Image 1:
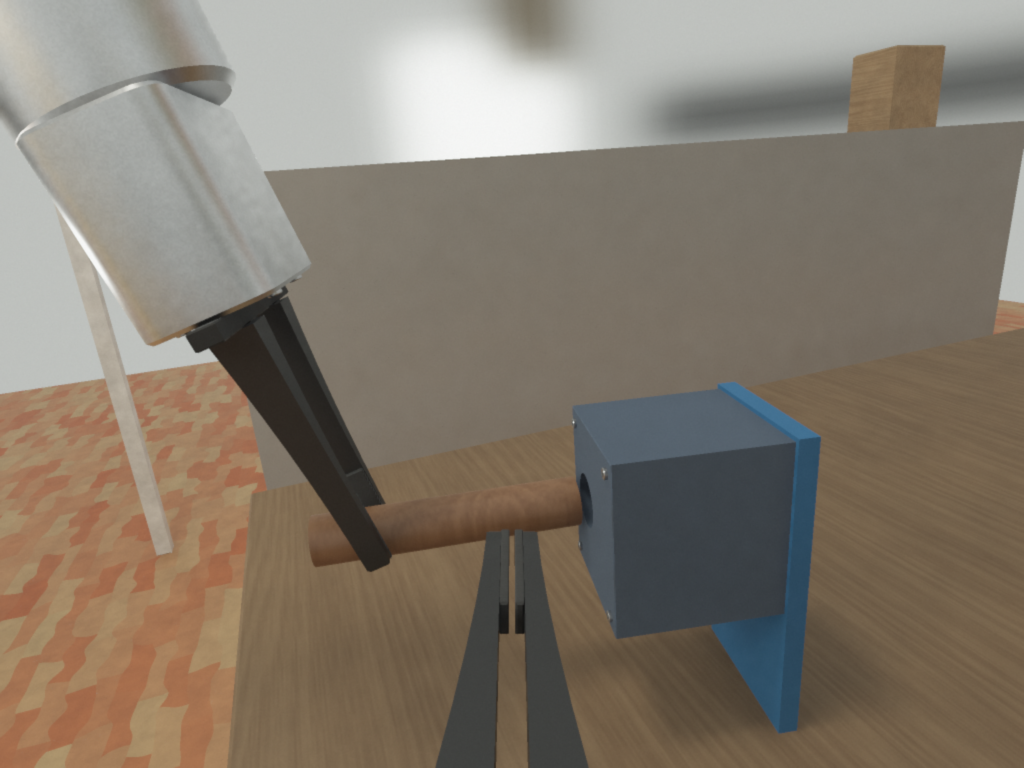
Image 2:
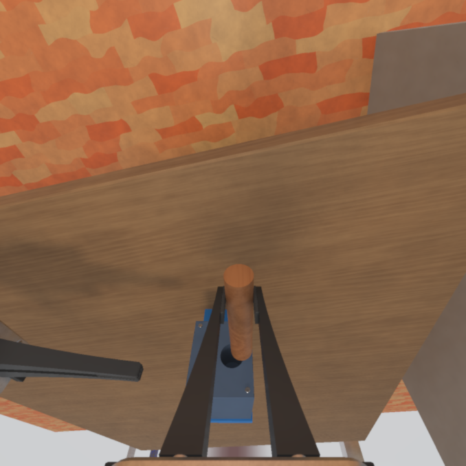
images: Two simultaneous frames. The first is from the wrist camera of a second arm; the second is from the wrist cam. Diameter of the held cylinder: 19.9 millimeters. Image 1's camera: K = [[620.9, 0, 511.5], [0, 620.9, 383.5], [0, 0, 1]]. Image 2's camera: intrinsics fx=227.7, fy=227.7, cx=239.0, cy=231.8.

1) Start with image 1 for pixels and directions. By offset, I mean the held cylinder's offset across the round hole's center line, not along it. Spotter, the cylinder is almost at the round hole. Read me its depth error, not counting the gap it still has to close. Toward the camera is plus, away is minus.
-10 mm

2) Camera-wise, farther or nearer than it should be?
Farther

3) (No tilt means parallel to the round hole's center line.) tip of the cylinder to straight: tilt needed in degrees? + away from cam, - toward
-2°

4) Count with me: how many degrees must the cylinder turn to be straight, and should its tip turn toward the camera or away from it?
2 degrees, toward the camera.
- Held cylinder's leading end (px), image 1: (575, 500)
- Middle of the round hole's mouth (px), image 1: (586, 500)
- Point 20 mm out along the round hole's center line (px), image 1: (536, 506)
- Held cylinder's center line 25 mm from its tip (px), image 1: (515, 509)
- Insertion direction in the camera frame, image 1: [0.99, -0.11, 0.09]
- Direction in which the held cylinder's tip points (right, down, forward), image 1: [0.98, -0.13, 0.13]
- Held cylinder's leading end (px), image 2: (241, 349)
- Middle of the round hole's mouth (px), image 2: (232, 355)
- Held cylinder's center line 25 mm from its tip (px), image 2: (241, 336)
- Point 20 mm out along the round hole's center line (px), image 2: (231, 345)
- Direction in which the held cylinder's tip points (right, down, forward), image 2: [0.02, 0.78, 0.62]
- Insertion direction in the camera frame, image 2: [-0.02, 0.78, 0.62]
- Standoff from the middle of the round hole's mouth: 2 mm
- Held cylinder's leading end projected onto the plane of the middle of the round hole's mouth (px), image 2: (241, 350)
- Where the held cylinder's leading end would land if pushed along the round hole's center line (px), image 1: (581, 499)
